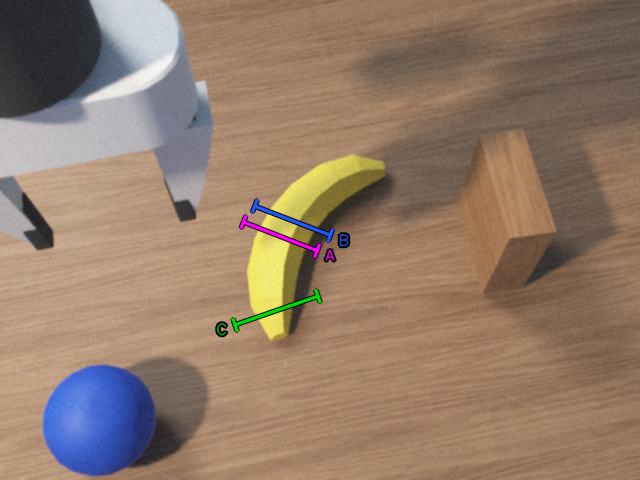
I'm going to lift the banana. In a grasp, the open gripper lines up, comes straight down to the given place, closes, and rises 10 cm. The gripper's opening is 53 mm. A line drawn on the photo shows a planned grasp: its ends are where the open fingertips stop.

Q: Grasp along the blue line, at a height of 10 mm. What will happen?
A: It's held firmly, and lifts cleanly.
